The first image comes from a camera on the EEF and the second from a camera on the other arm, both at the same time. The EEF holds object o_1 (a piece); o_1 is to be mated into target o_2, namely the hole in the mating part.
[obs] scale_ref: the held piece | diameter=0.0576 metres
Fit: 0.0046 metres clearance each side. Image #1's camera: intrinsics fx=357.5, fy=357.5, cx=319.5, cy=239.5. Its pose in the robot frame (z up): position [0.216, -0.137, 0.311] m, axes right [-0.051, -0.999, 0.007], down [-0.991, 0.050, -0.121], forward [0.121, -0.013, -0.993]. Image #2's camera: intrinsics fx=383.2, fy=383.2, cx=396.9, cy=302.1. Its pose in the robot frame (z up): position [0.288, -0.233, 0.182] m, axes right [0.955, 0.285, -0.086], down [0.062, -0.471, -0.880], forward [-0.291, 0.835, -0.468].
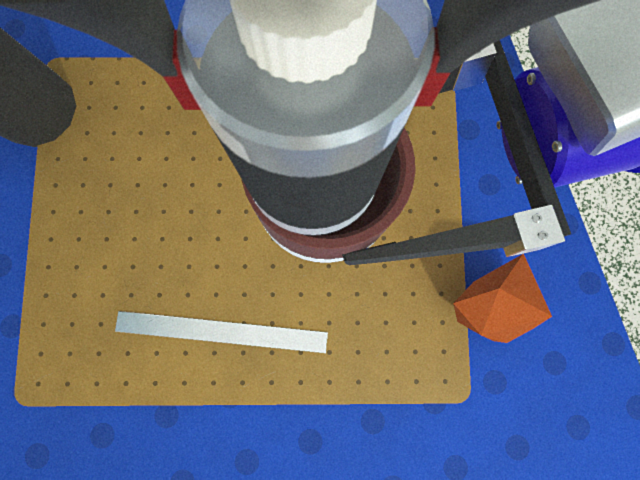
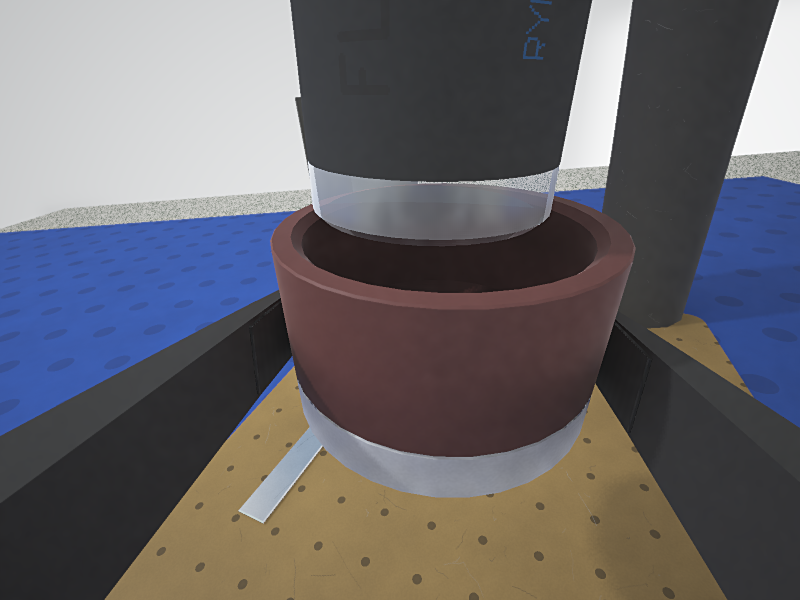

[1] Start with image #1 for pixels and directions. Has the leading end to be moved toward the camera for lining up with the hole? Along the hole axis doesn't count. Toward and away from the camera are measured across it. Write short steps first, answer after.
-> Image #1: leading end at (313, 173), hole at (328, 162)
Image #2: leading end at (429, 208), hole at (444, 221)
Let g be the gap along the axis, d the offset away from image #1's camera, and s the offset to the right in image #1
s ≈ -6.5 mm
In image #1 it looks -5.3 mm out along the axis: 0.4 g + 0.92 d + 0.05 s = -5.3
In image #2 it looks 3.2 mm out along the axis: 0.95 g - 0.08 d - 0.3 s = 3.2
Solving: g = 0.8 mm, d = -5.8 mm
Answer: no
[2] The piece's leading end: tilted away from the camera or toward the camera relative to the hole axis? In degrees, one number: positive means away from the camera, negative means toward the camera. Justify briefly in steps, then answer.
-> If it were straight, the piece would be seen about 22° from end-on
It's seen about 23° from end-on
Its rear end leans 23 - 22 = 1° away from the camera, so its leading end points toward the camera
Answer: -1
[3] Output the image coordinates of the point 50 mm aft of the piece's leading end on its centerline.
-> (309, 110)
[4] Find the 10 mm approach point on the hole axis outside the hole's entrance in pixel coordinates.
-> (329, 152)
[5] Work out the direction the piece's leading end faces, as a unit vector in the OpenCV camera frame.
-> [0.00, 0.21, 0.98]
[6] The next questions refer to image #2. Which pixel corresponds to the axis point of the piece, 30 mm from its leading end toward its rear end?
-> (434, 70)
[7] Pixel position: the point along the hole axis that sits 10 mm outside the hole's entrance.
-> (445, 178)
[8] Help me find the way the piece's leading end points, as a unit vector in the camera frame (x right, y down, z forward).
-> [0.00, 0.87, 0.49]
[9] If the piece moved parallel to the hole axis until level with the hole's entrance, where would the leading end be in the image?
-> (429, 211)
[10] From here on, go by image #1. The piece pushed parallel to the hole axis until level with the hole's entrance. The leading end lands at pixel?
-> (313, 173)
